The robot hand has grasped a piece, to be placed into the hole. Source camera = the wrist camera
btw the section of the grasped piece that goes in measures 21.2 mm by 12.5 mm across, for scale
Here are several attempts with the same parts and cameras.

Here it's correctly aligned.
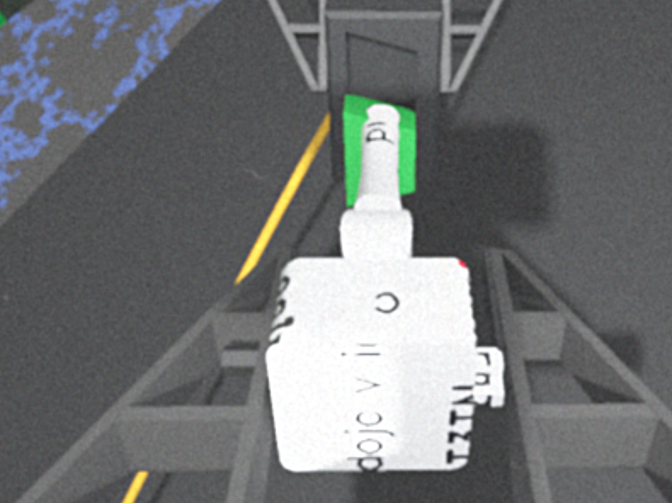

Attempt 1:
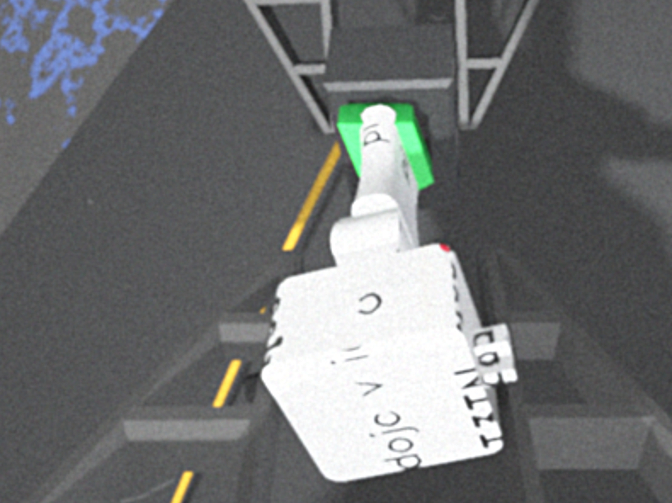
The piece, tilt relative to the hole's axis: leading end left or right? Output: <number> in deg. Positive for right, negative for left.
-2

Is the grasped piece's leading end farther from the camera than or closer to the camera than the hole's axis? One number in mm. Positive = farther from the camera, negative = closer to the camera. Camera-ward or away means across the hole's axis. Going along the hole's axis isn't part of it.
-6.3

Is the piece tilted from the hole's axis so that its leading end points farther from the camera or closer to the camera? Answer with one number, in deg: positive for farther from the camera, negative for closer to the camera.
17

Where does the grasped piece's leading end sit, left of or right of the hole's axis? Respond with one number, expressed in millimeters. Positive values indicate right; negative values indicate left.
-0.7

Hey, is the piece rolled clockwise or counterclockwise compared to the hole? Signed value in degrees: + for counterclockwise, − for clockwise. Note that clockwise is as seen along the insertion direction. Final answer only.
12

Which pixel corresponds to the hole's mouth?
x=393, y=139

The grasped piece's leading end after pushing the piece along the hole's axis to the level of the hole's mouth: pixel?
x=390, y=119

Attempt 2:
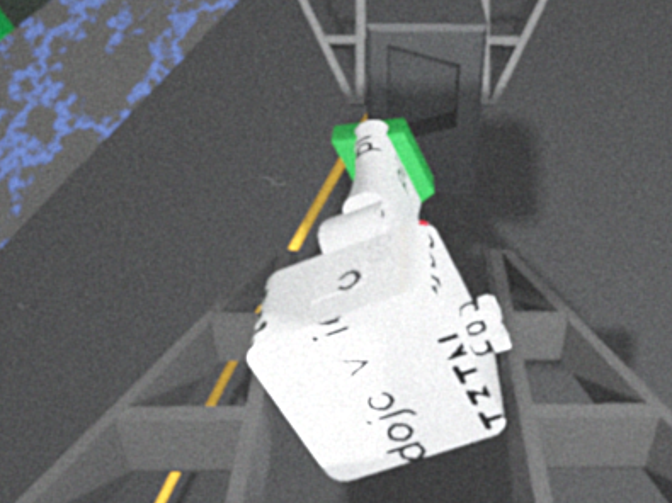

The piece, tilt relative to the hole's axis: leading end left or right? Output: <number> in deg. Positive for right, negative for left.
0

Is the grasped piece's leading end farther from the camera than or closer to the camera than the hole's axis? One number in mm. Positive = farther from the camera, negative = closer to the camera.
3.3

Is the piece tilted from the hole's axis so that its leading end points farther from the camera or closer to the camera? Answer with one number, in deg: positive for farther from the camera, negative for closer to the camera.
7

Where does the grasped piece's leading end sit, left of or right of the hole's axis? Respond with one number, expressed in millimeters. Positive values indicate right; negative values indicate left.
-7.1

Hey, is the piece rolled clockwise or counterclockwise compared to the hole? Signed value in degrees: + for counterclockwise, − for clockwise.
25

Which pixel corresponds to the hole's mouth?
x=422, y=96

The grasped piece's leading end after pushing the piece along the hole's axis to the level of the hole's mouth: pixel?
x=389, y=110

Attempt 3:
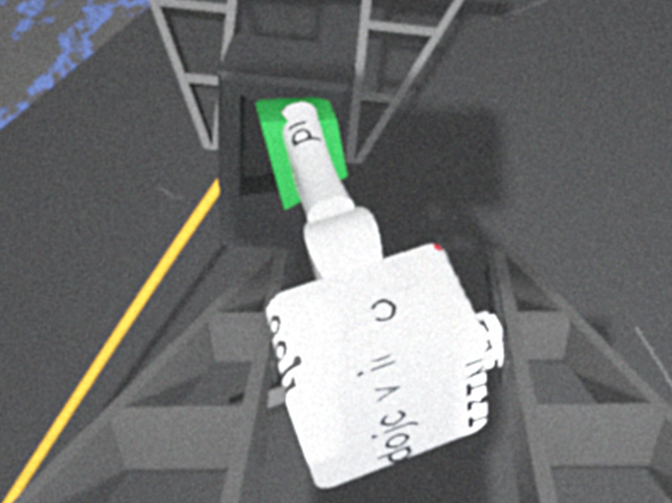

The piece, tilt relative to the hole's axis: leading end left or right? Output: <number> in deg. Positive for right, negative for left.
-19

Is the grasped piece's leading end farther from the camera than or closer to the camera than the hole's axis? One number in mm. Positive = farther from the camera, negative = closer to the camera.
-8.1

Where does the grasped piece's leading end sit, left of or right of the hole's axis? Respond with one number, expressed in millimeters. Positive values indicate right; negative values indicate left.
2.6

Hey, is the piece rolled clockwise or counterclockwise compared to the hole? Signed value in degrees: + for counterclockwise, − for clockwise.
13

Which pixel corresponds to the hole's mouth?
x=277, y=151

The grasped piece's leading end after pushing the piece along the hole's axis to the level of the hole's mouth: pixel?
x=298, y=120

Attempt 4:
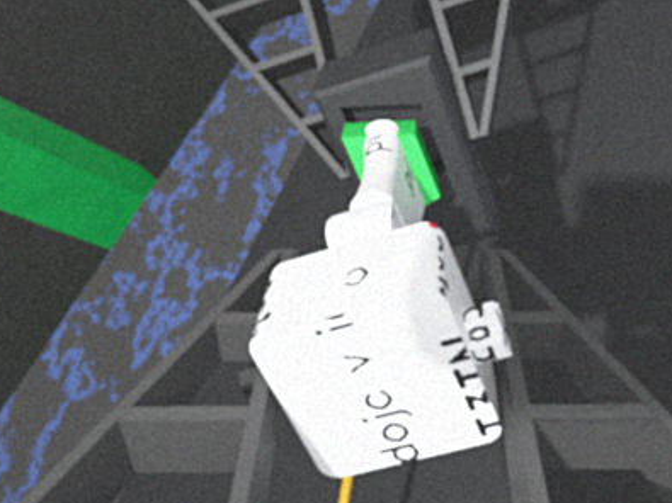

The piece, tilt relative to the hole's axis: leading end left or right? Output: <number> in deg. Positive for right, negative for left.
0

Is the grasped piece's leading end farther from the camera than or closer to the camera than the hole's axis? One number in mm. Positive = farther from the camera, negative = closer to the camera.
-0.4

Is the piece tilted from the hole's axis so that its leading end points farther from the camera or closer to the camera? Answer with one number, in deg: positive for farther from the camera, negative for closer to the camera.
1

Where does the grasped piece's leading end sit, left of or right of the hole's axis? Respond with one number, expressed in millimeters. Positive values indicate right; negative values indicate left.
-0.2

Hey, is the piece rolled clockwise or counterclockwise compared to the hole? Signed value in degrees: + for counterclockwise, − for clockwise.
0

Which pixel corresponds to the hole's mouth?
x=398, y=148

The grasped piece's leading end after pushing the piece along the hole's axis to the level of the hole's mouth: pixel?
x=397, y=146

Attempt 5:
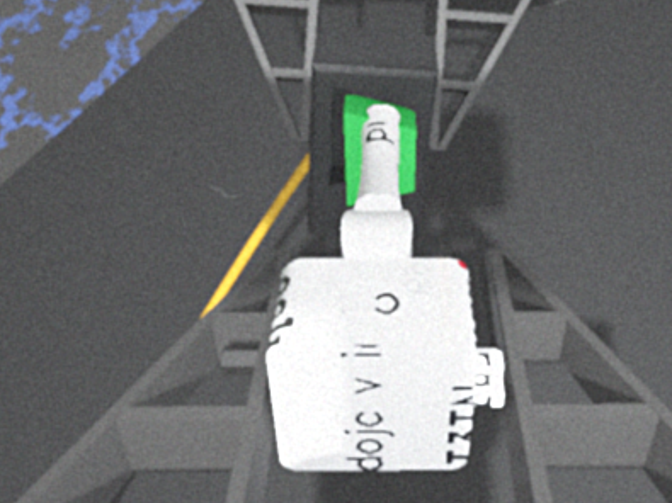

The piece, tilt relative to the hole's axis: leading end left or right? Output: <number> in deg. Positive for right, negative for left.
0

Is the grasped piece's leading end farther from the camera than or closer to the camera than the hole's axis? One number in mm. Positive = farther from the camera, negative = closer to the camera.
-5.3

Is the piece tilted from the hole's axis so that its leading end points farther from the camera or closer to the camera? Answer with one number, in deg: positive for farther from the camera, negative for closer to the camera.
0

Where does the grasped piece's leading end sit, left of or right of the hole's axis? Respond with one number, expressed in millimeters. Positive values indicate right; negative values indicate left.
2.5

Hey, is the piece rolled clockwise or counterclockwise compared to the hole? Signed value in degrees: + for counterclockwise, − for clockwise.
4

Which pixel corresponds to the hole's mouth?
x=367, y=140

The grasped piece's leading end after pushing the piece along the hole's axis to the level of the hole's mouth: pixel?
x=381, y=118
